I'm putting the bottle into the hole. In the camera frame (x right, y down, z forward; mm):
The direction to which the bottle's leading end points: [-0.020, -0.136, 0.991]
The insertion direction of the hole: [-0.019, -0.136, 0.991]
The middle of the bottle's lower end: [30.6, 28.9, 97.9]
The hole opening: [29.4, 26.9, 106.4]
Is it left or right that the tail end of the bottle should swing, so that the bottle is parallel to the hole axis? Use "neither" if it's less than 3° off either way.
neither

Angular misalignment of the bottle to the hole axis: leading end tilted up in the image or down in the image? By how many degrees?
0°

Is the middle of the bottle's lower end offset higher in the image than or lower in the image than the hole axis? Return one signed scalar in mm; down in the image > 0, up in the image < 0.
0.8

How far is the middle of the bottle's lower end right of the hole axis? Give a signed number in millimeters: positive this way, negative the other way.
1.0
